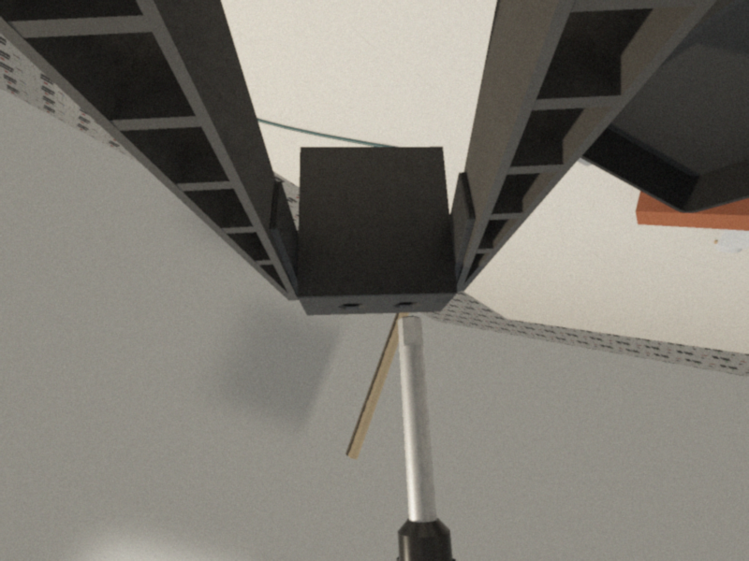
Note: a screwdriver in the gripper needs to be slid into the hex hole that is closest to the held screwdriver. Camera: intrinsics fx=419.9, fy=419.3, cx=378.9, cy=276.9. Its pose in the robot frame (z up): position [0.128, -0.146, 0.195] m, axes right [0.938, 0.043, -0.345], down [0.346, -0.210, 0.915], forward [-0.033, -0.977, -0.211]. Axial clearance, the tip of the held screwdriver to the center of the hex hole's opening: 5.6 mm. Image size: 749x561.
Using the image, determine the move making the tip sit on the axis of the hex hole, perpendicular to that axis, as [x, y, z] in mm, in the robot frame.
[0.1, -4.4, 0.4]
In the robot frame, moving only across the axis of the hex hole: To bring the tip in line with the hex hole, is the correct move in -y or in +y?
-y
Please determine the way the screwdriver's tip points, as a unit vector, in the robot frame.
[-0.37, -0.14, -0.92]
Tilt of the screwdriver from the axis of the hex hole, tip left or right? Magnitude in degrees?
0°
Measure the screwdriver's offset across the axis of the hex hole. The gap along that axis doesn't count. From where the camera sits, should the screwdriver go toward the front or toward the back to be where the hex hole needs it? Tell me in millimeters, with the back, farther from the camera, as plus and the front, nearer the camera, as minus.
+4 mm
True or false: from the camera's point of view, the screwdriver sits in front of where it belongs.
True
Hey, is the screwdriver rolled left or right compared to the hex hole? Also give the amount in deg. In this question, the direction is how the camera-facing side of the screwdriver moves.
Left, 14°
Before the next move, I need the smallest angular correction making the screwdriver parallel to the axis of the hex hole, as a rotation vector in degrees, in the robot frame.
[2, 0, -1]
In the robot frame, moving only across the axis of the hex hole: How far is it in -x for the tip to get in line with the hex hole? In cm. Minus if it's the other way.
0.0
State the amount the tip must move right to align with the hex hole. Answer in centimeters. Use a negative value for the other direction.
-0.1
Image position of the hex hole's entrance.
x=407, y=305
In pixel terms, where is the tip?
x=409, y=318
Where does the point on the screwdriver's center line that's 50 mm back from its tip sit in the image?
x=420, y=478
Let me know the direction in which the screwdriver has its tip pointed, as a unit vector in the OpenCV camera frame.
[-0.04, -0.94, 0.34]
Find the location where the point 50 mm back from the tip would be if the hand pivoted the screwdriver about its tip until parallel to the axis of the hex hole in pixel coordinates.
x=419, y=477
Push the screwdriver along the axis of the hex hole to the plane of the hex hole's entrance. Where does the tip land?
x=408, y=302
